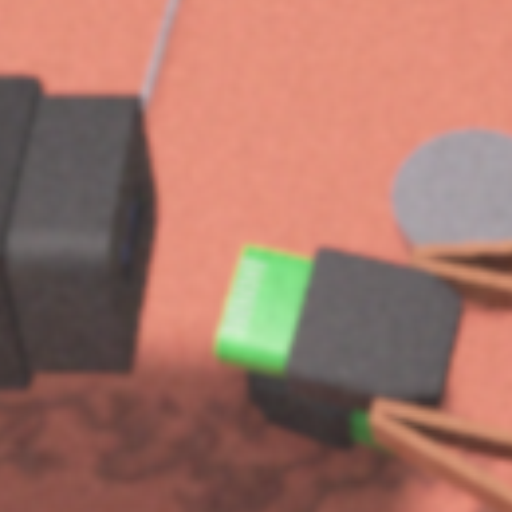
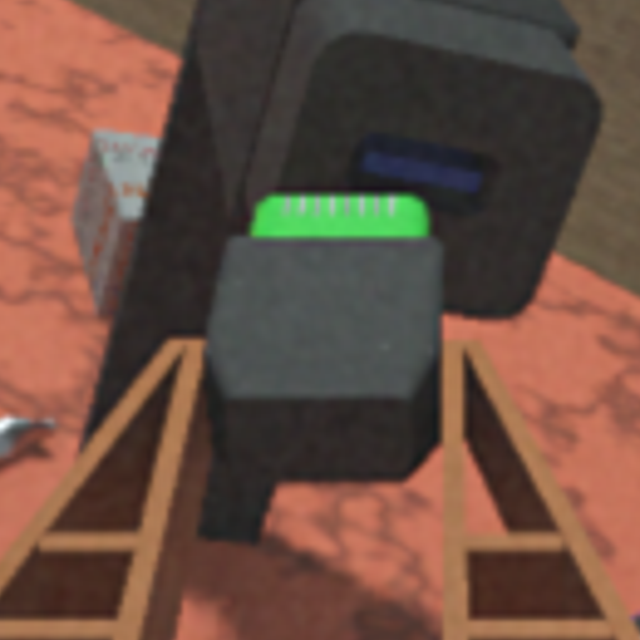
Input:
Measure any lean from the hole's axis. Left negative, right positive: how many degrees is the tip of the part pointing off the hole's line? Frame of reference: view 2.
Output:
12°

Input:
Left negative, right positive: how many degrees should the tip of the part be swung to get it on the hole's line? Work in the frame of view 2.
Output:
-12°

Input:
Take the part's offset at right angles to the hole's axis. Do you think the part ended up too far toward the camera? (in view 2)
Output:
Yes

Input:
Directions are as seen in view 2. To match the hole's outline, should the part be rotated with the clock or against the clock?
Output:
with

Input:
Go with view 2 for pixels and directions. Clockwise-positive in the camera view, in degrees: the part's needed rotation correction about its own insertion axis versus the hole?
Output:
18°

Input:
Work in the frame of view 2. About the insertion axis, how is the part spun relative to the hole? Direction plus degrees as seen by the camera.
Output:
CCW 18°

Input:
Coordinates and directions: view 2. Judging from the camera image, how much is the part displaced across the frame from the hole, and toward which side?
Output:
10 mm toward the left

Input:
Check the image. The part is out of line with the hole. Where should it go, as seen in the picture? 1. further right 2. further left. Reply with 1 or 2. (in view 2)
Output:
1
